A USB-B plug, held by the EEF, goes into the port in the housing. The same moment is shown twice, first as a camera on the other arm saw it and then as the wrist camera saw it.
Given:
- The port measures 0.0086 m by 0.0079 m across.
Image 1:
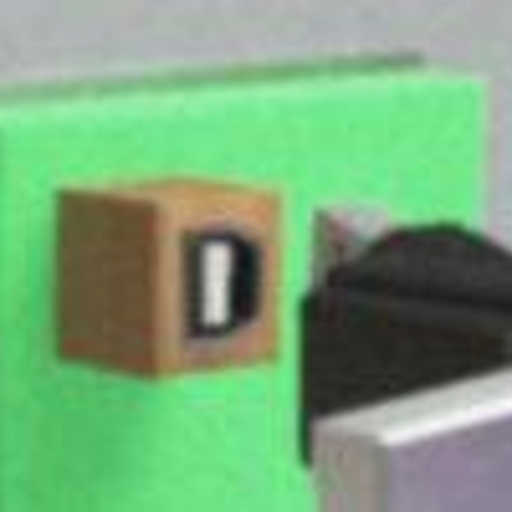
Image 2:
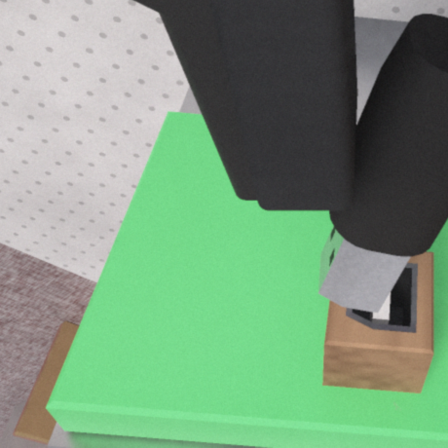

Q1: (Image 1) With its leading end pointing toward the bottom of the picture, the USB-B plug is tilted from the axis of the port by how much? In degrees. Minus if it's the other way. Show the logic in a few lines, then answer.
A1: Leading end at (347, 246)
10 mm back along its center line: (404, 281)
If it were straight, that would be at (430, 259)
The difference has a component of 25.5 px toward the bottom of the picture
At about 12.65 px/mm, that's 25.5 / 12.65 = 2.0 mm
Its tail end leans asin(2.0 / 10) = 12° that way, so its leading end points toward the top of the picture
Answer: -12
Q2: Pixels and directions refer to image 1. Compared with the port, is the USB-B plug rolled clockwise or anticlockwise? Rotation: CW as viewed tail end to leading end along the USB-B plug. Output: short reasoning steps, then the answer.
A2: Across its leading end, its midline runs from (344, 293) to (350, 199)
Matched to the port, that would run from (341, 293) to (353, 199)
So it's rolled about 3° anticlockwise
Answer: Anticlockwise
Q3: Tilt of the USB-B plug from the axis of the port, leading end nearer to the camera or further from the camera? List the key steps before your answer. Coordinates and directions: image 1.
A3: Leading end at (347, 246)
10 mm back along its center line: (404, 281)
If it were straight, that would be at (430, 259)
The difference has a component of 18.7 px nearer to the camera
At about 8.96 px/mm, that's 18.7 / 8.96 = 2.1 mm
Its tail end leans asin(2.1 / 10) = 12° that way, so its leading end points further from the camera
Answer: Further
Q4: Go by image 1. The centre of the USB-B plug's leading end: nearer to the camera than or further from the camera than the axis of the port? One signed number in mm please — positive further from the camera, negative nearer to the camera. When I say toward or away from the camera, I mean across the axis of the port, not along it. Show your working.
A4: Image 1: leading end at (347, 246), port at (222, 285)
Image 2: leading end at (348, 280), port at (382, 294)
Let g be the gap along the axis, d the offset away from image 1's camera, and s the offset downward in image 1
s ≈ -4.8 mm
In image 1 it looks 9.6 mm out along the axis: 0.66 g + 0.75 d + 0.01 s = 9.6
In image 2 it looks -4.4 mm across the axis (right is positive): -0.99 d + 0.12 s = -4.4
Solving: g = 10.2 mm, d = 3.9 mm
Answer: +3.9
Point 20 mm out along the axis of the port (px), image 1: (383, 313)
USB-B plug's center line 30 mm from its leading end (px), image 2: (443, 91)
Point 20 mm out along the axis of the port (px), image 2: (396, 209)
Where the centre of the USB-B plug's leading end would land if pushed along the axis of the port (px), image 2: (344, 318)
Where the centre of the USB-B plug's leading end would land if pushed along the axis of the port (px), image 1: (266, 233)
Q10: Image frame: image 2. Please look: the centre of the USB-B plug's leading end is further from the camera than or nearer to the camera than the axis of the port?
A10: Nearer
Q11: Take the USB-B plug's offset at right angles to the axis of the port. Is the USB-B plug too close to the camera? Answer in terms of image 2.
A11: Yes.
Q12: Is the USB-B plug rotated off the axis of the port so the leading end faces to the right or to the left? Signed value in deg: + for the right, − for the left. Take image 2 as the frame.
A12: -14
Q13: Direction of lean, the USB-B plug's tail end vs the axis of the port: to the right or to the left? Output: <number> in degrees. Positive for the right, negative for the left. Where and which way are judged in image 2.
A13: +14
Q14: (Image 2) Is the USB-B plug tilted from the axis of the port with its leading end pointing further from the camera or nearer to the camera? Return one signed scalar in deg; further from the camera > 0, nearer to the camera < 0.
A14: -10
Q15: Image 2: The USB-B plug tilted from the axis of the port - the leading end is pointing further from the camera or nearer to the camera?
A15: Nearer
